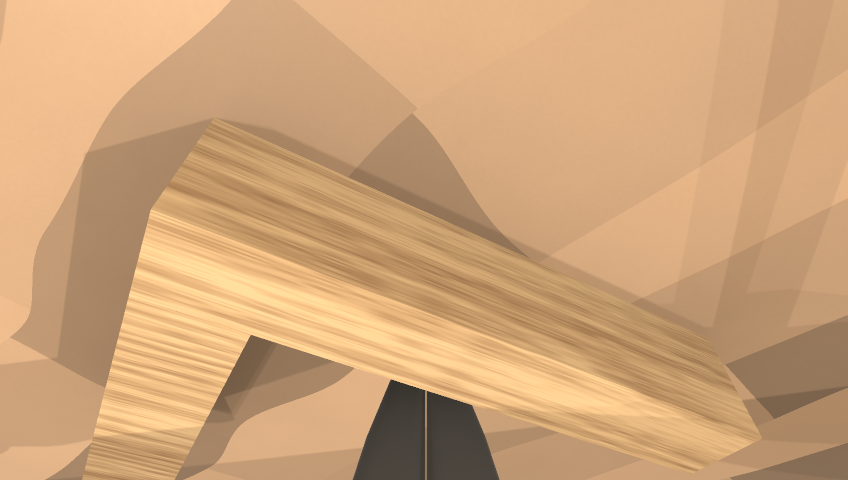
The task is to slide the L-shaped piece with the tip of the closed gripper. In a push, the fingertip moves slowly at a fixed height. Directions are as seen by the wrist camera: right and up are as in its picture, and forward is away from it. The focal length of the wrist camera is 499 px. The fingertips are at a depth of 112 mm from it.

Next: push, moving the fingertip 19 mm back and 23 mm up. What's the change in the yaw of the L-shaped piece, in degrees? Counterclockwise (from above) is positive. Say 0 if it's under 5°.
21
